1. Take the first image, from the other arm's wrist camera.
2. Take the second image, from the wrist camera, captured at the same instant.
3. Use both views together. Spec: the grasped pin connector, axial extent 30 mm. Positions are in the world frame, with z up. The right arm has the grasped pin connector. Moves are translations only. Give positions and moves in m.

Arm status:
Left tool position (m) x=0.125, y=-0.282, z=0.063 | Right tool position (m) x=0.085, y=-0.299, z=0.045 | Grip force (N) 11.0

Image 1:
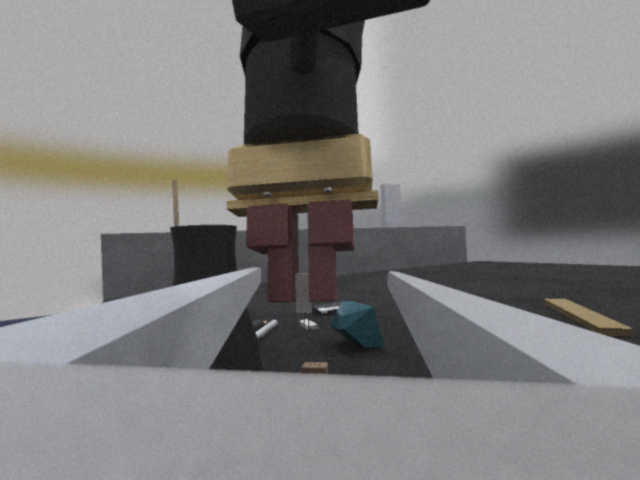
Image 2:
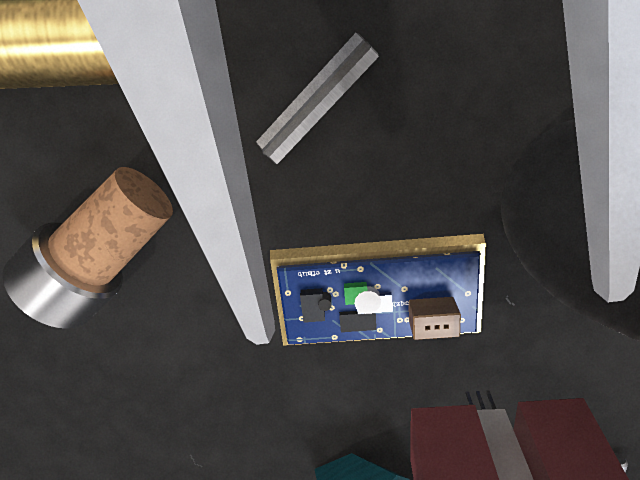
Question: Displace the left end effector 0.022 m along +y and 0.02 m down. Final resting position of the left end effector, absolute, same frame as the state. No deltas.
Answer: x=0.125, y=-0.260, z=0.043
